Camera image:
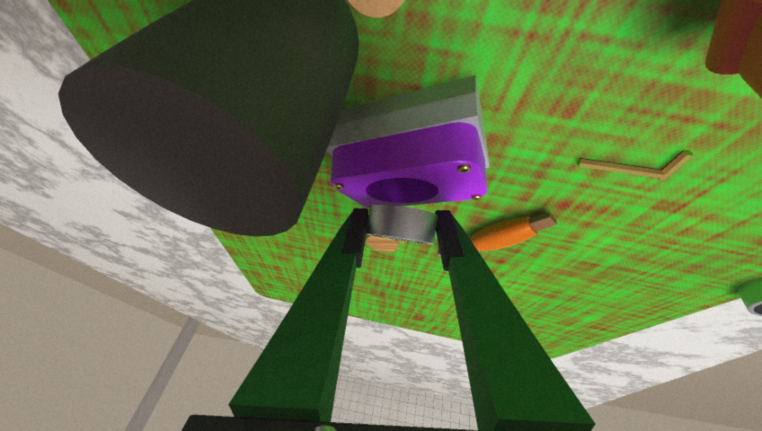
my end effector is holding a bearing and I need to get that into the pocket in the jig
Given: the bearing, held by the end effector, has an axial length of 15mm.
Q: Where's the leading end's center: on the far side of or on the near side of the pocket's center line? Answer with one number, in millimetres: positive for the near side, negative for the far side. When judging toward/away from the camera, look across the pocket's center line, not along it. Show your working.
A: Leading end at (403, 211), pocket at (401, 191)
Gap along the axis ≈ 7.5 mm
Pushed straight in, it lands at (403, 197)
Its miss has a component of 5.8 px to the far side
Scale that way ≈ 0.66 px/mm
Offset = 5.8 / 0.66 = 8.8 mm
Answer: -8.8

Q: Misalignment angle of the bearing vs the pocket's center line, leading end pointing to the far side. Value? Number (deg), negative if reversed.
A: -9
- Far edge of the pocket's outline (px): (401, 203)
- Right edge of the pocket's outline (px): (438, 192)
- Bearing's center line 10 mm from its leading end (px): (400, 230)
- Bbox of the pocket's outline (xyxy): [365, 177, 438, 203]
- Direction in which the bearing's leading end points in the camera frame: [0.15, -0.98, 0.10]
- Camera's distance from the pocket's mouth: 14.8 cm
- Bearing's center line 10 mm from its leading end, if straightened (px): (403, 230)
